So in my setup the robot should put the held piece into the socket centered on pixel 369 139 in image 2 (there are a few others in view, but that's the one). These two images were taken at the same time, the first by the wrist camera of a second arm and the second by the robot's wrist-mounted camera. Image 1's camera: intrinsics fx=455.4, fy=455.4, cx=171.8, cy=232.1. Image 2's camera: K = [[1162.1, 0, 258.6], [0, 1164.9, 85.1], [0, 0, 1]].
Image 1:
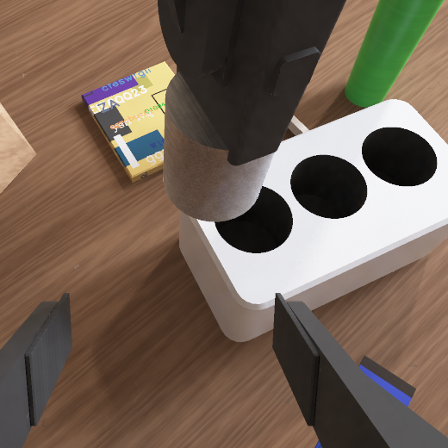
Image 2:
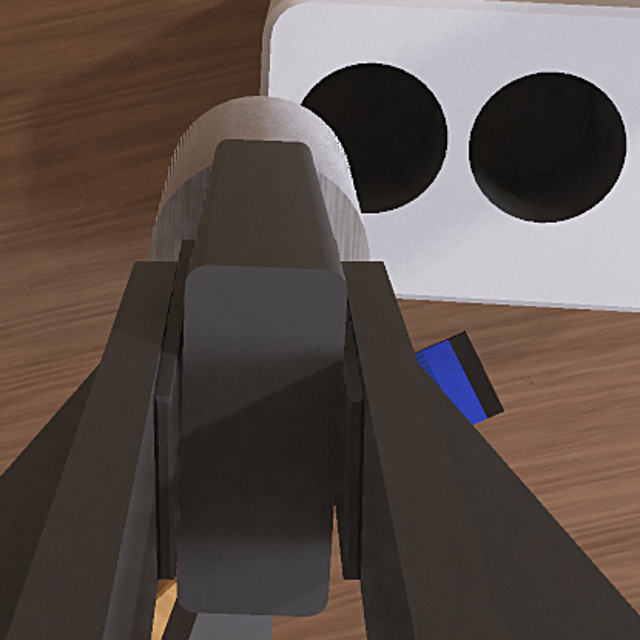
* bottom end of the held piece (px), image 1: (211, 181)
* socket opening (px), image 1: (253, 217)
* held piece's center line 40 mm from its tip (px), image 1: (235, 59)
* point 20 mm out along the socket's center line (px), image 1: (263, 183)
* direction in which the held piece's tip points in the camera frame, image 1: [-0.03, 0.47, 0.88]
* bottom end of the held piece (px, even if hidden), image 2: (259, 182)
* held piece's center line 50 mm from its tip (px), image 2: (259, 339)
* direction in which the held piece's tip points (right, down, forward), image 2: [0.00, -0.23, 0.97]
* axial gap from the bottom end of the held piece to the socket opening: 3.05 cm
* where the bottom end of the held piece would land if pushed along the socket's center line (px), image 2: (267, 127)
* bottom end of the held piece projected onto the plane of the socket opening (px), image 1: (205, 234)
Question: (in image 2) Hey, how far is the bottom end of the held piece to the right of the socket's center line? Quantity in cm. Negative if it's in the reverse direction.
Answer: -1.69
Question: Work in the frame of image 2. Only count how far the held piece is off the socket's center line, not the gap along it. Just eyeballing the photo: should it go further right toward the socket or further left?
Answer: It should go further right.
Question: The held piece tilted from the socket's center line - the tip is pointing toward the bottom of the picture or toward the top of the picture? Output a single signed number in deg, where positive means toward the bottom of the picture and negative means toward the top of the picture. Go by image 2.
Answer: -1
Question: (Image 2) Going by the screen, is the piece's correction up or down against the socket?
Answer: The correction is down on the screen.
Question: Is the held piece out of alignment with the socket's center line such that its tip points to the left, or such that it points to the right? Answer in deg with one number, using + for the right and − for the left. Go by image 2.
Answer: -3
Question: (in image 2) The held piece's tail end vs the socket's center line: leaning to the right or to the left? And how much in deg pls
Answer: right, 3 degrees
